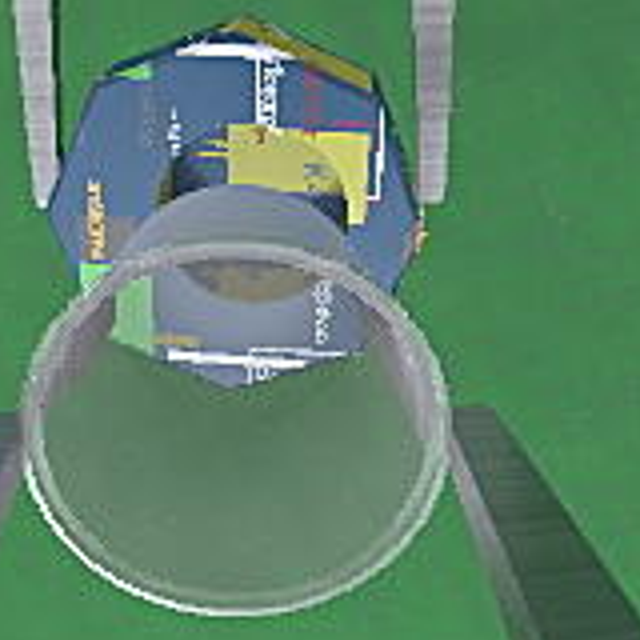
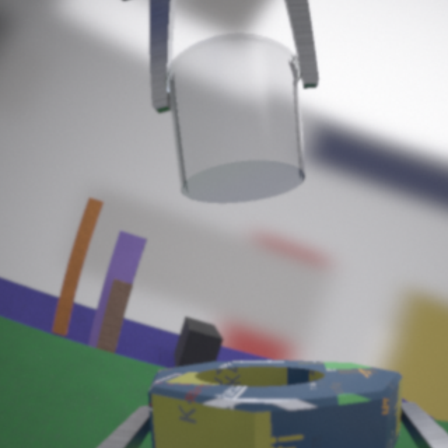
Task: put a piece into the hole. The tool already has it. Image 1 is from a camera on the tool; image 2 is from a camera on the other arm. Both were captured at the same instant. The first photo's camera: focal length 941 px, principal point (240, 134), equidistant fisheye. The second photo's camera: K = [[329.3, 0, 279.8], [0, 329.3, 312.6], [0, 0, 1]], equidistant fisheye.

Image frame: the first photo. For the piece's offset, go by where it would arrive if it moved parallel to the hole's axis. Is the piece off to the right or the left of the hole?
It's off to the right.
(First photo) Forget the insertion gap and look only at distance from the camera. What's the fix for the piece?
Move it away from the camera.
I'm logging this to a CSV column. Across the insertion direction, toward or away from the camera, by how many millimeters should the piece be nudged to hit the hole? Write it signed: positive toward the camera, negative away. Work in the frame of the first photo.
-9.6
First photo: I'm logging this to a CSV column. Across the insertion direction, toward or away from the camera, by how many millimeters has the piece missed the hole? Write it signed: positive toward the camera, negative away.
9.6
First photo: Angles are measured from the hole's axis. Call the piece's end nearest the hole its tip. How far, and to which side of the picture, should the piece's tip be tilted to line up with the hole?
5° to the right
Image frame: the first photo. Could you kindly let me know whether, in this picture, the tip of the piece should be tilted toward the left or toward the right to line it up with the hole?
The tip should be tilted toward the right.
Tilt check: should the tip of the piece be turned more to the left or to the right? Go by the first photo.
right
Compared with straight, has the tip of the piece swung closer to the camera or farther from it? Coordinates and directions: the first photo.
farther
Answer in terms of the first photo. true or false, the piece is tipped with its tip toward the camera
false
